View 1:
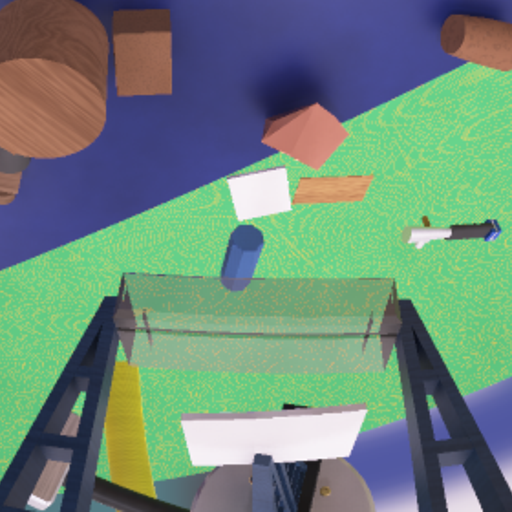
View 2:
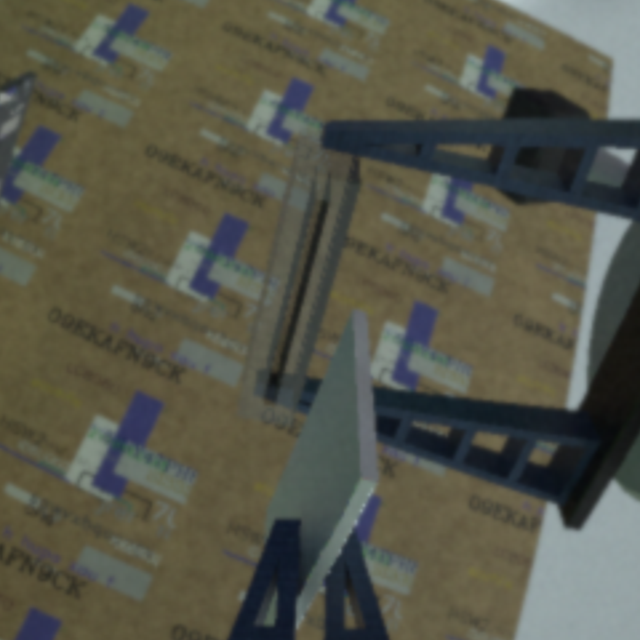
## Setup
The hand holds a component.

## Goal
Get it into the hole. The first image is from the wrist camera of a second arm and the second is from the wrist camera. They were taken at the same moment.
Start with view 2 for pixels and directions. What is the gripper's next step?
Turn the component 4.7° counterclockwise, as seen from its rear end. Shift the component 4.7 mm left and 6.1 mm to the near side. Then push it straight in.

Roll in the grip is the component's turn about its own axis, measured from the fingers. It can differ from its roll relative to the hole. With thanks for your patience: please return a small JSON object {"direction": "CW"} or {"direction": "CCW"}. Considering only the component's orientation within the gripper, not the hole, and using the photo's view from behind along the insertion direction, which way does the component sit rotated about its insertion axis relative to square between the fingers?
{"direction": "CW"}
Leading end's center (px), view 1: (274, 414)
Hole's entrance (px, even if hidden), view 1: (257, 351)
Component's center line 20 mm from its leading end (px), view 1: (272, 439)
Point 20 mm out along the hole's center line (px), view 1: (256, 385)
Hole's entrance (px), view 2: (293, 311)
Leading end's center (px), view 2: (312, 420)
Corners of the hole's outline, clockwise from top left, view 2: (315, 198), (330, 202), (274, 406), (261, 404)
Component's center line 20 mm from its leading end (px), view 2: (310, 498)
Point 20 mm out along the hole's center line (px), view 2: (289, 370)
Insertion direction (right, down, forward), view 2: [0.06, -0.43, 0.90]
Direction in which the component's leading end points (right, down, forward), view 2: [0.05, -0.43, 0.90]
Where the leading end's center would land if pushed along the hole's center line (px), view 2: (315, 336)
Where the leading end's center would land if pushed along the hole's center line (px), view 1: (278, 371)
